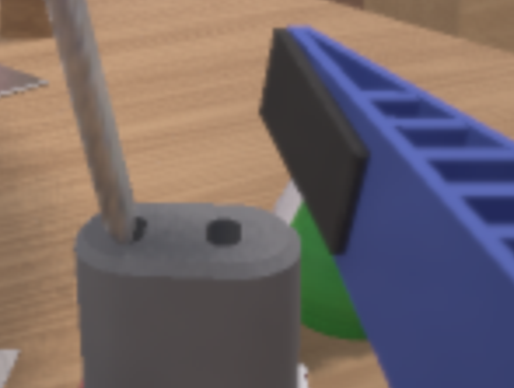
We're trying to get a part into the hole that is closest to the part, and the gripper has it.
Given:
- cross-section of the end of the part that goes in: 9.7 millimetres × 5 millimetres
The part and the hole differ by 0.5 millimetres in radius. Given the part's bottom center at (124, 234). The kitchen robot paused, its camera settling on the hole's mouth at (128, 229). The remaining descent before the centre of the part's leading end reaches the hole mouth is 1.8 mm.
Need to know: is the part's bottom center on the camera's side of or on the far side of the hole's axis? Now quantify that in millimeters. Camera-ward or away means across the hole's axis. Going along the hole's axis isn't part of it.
Camera's side, 5.8 mm

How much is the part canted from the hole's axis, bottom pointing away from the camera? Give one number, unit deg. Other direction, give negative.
7

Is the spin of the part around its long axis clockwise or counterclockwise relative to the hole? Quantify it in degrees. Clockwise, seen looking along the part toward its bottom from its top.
Unclear from this view: somewhere between 12 degrees clockwise and 18 degrees counterclockwise. I'd look again from closer, or from another side.

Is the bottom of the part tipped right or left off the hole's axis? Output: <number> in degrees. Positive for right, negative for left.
9

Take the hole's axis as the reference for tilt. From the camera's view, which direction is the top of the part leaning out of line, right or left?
Left

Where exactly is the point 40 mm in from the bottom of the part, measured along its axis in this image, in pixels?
(72, 24)

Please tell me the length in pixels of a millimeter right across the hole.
5.6

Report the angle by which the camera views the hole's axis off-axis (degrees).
64 degrees

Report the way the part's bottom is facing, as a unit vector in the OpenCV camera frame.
[0.24, 0.89, 0.39]

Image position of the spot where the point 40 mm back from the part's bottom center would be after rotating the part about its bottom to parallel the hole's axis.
(113, 9)

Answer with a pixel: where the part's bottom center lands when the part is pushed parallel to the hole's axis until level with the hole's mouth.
(125, 244)
